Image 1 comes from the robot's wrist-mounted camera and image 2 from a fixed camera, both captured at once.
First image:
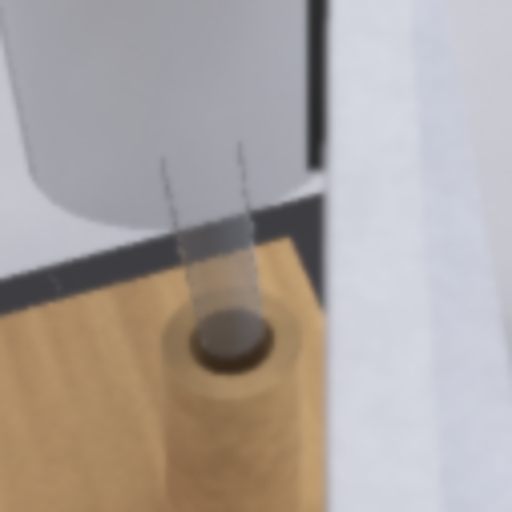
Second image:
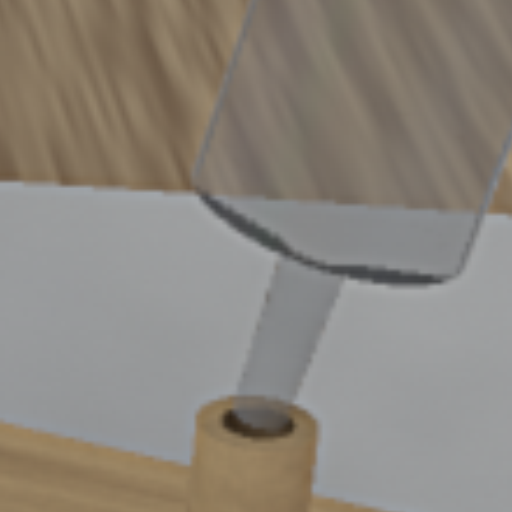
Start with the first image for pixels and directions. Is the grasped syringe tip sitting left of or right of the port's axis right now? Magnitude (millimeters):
Right, 0.1 mm
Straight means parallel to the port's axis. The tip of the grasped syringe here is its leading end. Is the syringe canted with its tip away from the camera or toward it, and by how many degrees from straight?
Tip toward the camera, 9.9°
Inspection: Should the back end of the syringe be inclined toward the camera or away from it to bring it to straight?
The back end should be inclined 9.9° toward the camera.
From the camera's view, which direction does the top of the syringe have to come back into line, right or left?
Right
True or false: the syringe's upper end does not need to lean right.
false
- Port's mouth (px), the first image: [231, 341]
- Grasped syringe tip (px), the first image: [232, 335]
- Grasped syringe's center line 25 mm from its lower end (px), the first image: [180, 40]
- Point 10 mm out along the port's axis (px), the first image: [230, 243]
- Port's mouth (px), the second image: [257, 422]
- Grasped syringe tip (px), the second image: [258, 416]
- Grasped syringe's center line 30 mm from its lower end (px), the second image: [377, 83]
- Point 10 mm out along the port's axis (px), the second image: [270, 310]
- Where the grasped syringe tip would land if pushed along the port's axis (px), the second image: [257, 423]
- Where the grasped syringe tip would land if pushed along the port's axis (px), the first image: [232, 341]
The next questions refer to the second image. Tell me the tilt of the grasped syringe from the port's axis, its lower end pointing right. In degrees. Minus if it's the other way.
-12.3
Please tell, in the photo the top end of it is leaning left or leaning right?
right
